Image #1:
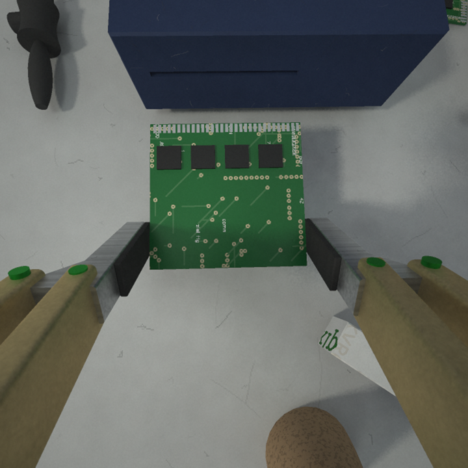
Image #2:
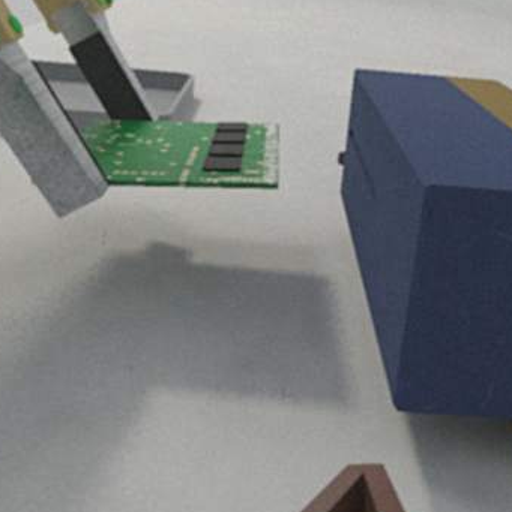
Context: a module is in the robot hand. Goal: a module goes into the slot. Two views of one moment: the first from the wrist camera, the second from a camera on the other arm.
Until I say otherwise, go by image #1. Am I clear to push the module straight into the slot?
No. Tilt the module's tail end 4 degrees towards the camera, pivoting on its leading end. Then slide it straight in.
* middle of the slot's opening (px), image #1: (224, 73)
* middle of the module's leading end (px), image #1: (225, 123)
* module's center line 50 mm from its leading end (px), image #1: (228, 241)
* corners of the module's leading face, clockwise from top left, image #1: (152, 123), (297, 122), (296, 123), (153, 125)
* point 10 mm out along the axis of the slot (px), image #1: (225, 94)
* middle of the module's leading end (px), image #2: (278, 151)
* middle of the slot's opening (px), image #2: (360, 158)
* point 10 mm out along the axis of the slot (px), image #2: (326, 155)
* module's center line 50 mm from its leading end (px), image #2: (104, 148)
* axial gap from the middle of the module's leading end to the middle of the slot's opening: 23.8 mm
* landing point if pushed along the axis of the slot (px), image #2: (360, 158)
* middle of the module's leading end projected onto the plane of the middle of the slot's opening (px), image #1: (224, 73)
